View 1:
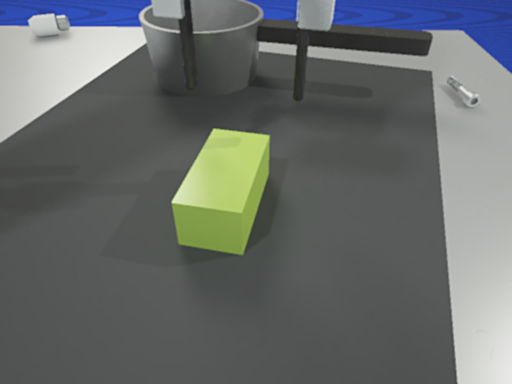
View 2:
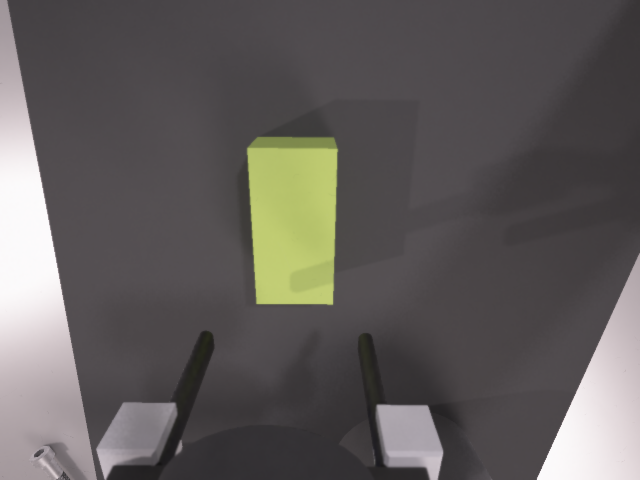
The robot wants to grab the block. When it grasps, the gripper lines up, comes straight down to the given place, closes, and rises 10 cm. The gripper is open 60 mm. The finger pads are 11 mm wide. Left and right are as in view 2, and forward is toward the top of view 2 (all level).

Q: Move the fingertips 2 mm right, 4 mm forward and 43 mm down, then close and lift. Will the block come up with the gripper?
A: Yes.
